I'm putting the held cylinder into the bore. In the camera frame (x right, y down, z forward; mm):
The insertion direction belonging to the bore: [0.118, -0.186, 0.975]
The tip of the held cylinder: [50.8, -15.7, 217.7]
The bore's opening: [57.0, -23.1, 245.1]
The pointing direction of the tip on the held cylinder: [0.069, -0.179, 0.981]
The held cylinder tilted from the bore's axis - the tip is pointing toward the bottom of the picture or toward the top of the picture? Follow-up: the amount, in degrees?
0°
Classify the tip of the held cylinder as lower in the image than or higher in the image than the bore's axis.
lower
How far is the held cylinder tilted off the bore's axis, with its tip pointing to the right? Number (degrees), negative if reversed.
-3
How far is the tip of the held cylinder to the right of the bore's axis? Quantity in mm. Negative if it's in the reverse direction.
-2.8
